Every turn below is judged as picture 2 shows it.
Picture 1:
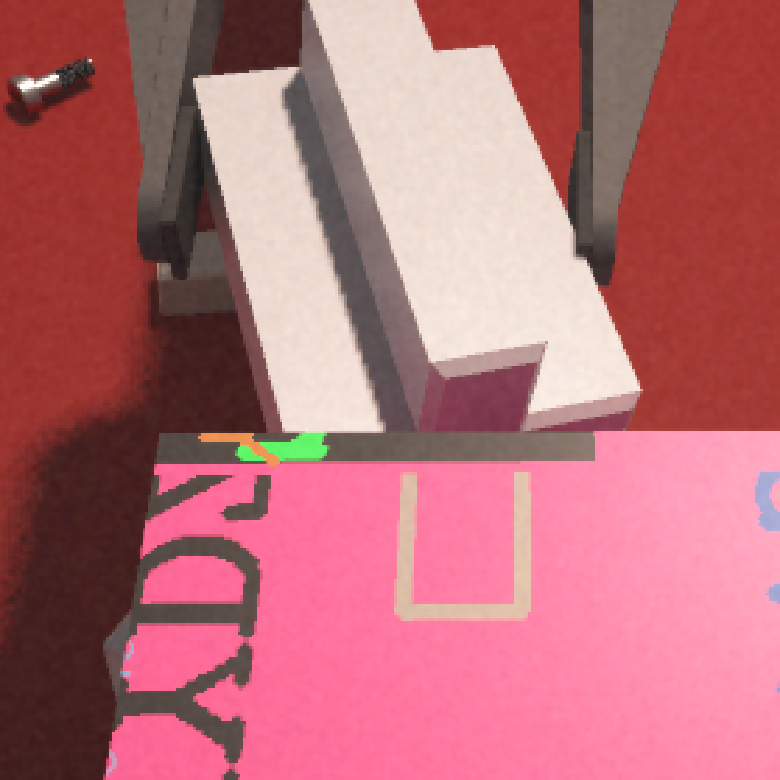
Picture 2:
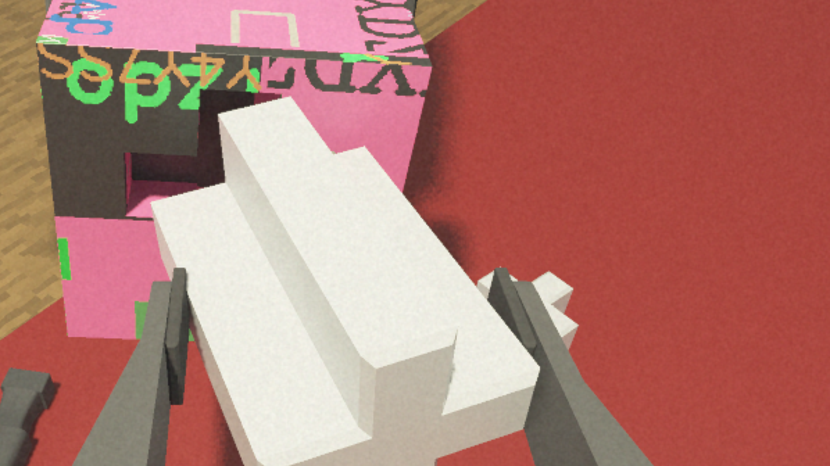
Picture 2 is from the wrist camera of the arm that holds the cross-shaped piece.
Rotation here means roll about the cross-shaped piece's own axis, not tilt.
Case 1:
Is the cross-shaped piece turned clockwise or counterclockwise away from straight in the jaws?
counterclockwise
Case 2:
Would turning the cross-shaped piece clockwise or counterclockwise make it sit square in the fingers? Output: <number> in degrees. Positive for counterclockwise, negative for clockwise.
-4
